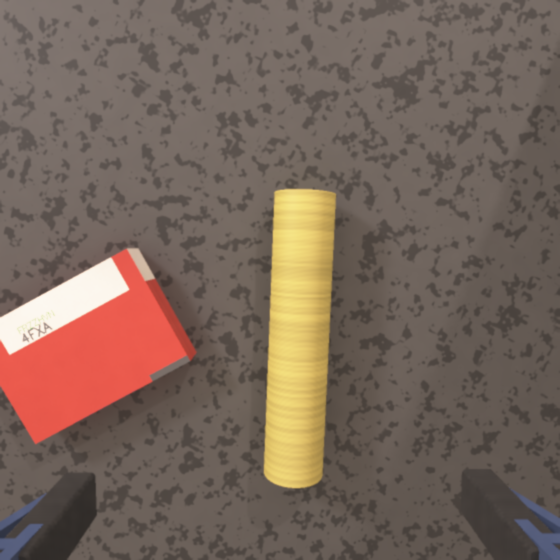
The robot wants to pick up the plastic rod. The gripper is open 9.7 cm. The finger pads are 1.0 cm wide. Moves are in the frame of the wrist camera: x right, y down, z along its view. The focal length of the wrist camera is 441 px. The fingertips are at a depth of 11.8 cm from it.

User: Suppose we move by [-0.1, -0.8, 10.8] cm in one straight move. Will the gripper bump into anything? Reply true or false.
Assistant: false

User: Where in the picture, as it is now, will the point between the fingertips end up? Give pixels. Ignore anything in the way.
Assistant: [278, 375]

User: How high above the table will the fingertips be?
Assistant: 3.5 cm

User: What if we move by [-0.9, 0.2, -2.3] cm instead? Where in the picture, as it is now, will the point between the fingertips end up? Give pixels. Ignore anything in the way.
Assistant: [235, 550]

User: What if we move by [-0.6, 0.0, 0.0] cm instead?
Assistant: [254, 492]

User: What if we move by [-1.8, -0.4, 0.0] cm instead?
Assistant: [212, 476]

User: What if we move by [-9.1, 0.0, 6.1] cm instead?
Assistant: [54, 420]
